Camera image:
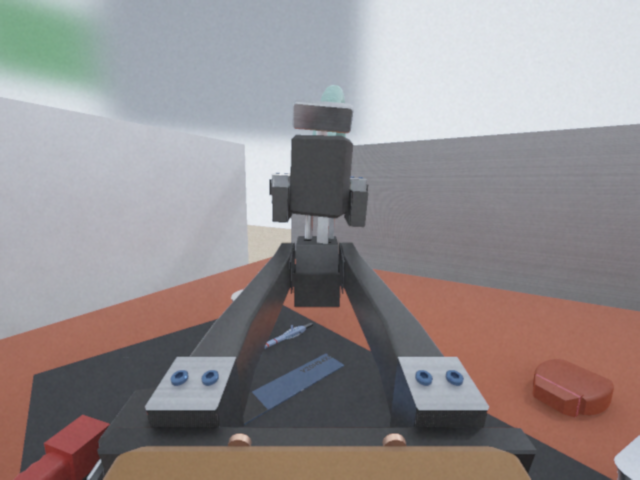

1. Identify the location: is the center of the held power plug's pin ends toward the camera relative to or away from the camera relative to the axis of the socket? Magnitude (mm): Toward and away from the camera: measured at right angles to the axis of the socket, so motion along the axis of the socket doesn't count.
Unclear from this view: somewhere between 8.0 mm toward and 3.0 mm away. A closer look or another angle would help.
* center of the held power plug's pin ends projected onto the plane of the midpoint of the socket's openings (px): (317, 241)
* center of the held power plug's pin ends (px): (317, 239)
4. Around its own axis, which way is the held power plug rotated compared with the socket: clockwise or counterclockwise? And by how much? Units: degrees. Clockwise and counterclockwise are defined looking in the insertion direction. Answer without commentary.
18 degrees clockwise
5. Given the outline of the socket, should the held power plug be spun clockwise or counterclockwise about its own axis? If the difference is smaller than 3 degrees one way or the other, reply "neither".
counterclockwise
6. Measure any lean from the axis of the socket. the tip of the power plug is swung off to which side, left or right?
left
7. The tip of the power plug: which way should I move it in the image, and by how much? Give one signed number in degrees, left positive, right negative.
-3°
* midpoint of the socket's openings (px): (317, 240)
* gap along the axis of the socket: 1.0 mm
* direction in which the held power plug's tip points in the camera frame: [-0.06, 0.97, 0.25]
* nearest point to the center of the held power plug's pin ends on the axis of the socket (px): (317, 238)
